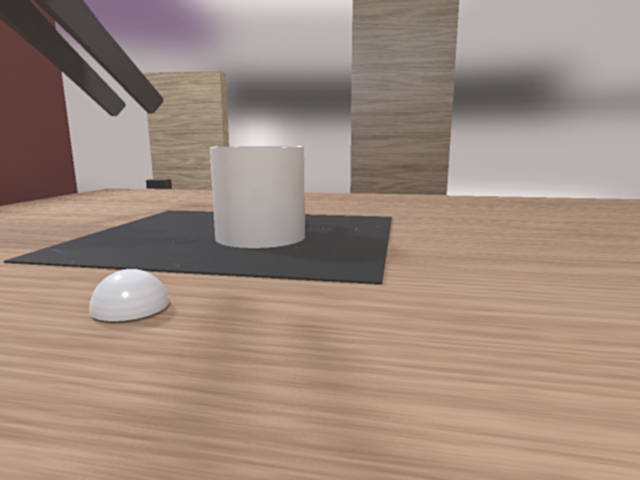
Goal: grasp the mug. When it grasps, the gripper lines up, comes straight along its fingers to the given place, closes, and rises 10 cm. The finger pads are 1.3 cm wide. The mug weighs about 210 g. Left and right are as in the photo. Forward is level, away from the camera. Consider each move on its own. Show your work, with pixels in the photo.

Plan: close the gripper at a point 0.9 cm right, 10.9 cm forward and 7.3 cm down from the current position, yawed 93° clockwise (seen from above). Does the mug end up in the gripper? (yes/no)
Open fingertips: [179, 198] and [221, 194]
Their height above the table: 3.6 cm
Way in: clear.
Between the pads: nothing. They close 1.6 cm short of it.
Answer: no

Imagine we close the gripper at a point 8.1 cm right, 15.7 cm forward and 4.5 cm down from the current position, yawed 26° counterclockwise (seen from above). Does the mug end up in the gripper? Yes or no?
Open fingertips: [261, 163] and [301, 163]
Their height above the table: 6.4 cm
Way in: clear.
The fingers overlap it by 3.2 cm from their tips.
Width at the pads: 1.1 cm
Once gripped, the pads press on it head-on.
Weight: about 210 g
Center of mass: [262, 199]
The pads can hold that.
Answer: Yes

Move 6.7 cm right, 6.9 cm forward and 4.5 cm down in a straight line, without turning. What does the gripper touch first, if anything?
Path of the gripper's tip: [137, 109] to [255, 169]
Height above the table: 10.8 cm to 6.4 cm
After 7.7 cm, a finger hits the mug at [213, 150].
Answer: The mug
